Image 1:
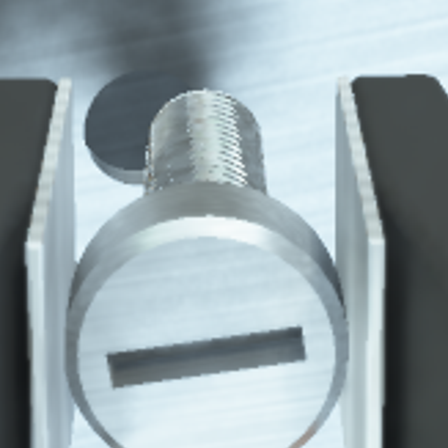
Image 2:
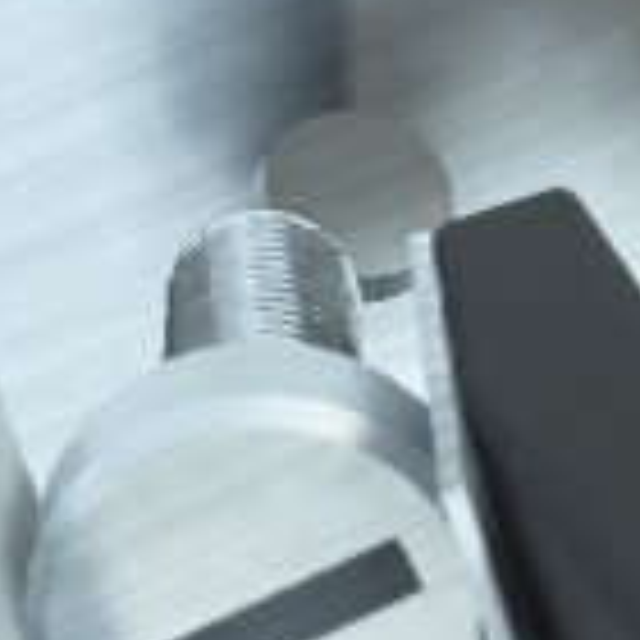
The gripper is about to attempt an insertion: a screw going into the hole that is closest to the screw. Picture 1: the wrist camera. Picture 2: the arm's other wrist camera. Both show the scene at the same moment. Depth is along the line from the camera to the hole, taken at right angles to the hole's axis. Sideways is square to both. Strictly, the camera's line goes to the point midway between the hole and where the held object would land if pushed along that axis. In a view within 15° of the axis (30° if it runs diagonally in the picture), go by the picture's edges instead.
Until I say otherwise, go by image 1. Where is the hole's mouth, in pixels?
(144, 128)
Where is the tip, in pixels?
(204, 143)
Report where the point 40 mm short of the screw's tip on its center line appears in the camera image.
(206, 341)
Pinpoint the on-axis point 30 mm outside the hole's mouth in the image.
(203, 253)
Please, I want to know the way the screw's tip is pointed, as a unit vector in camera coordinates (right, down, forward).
[-0.01, -0.24, 0.97]
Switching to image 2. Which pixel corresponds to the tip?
(264, 300)
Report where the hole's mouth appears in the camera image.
(353, 207)
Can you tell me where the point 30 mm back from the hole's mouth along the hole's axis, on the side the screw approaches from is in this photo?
(260, 433)
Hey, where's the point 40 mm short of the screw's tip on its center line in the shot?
(262, 607)
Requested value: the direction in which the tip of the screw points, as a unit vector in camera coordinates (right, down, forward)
[-0.01, -0.24, 0.97]
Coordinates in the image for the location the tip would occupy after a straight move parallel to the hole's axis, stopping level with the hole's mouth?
(289, 245)
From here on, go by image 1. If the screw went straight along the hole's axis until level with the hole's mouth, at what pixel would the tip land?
(188, 113)
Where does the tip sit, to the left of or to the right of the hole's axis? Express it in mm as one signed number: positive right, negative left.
4.0
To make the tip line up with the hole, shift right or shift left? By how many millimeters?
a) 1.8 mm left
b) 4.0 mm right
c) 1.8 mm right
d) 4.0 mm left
d
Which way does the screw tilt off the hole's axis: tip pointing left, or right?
right
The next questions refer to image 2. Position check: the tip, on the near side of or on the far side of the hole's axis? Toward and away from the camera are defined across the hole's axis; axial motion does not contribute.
far side
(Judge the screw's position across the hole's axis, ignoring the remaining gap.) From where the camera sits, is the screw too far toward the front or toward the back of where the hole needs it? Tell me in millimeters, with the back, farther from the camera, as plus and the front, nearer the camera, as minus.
+3.4 mm
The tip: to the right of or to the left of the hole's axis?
left
